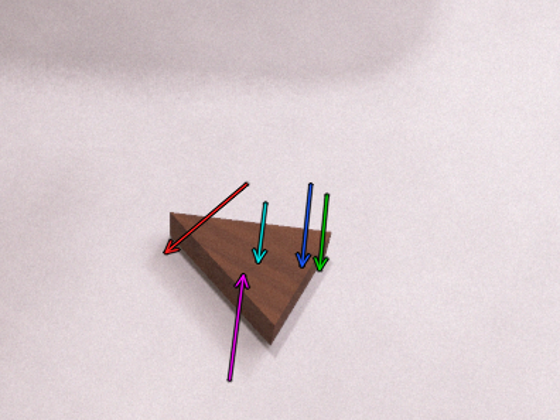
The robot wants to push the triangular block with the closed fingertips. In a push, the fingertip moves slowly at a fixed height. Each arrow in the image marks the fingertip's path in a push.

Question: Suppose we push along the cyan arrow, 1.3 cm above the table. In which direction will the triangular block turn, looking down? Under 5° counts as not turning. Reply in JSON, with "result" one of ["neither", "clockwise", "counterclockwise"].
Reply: {"result": "neither"}
